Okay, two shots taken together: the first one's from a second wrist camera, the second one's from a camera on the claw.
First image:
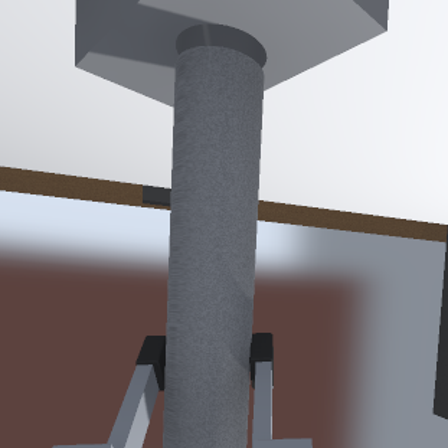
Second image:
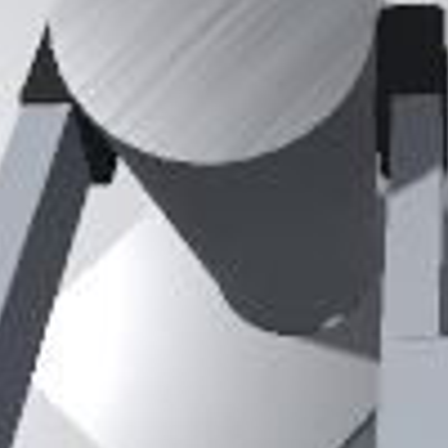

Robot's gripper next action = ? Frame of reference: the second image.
It's lined up and straight, so push it straight in.

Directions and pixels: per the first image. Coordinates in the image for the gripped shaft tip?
(220, 72)

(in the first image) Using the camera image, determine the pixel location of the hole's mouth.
(221, 53)

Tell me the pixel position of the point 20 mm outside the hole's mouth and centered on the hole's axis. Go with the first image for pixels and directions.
(219, 113)

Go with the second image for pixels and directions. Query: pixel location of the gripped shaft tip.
(294, 248)

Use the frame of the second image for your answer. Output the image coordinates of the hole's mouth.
(295, 254)

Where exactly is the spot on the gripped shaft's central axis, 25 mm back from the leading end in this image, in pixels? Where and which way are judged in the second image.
(286, 223)

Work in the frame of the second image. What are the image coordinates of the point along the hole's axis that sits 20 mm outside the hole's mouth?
(288, 235)

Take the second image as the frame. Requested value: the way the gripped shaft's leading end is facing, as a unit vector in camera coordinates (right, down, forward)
[-0.08, 0.31, 0.95]

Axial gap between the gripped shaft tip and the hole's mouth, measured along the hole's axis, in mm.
6 mm

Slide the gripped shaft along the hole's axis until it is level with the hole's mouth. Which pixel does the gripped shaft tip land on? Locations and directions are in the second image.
(296, 253)

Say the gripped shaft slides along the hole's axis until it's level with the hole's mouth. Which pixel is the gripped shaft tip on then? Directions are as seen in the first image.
(221, 53)
